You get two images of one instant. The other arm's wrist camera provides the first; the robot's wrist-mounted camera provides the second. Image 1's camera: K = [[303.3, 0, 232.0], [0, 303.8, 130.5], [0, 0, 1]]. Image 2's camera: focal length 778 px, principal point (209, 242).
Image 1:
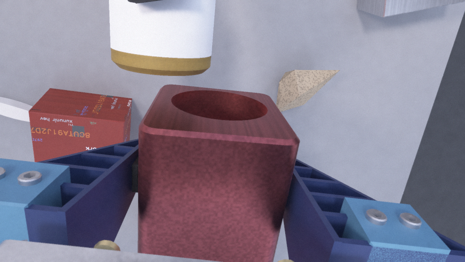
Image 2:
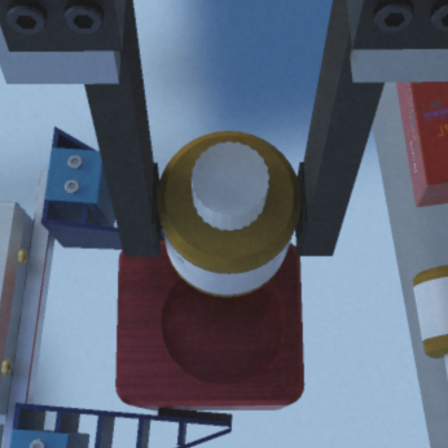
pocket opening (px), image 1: (220, 103)
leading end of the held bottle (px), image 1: (162, 67)
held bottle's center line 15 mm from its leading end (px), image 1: (163, 22)
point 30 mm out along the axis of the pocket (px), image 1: (229, 17)
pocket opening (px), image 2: (223, 321)
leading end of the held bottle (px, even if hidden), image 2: (226, 239)
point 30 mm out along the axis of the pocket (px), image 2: (221, 305)
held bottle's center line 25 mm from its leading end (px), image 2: (228, 213)
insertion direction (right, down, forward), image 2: [0.03, 0.23, 0.97]
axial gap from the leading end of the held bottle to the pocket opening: 1.07 cm
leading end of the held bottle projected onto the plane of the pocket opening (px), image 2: (227, 247)
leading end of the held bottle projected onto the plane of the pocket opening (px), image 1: (161, 96)
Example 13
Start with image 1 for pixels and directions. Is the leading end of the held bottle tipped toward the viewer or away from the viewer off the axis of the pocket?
toward
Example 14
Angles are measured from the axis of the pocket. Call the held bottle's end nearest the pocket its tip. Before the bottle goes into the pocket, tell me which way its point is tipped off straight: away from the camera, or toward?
Toward
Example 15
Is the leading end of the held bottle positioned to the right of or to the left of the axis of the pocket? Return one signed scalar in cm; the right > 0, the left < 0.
-2.15
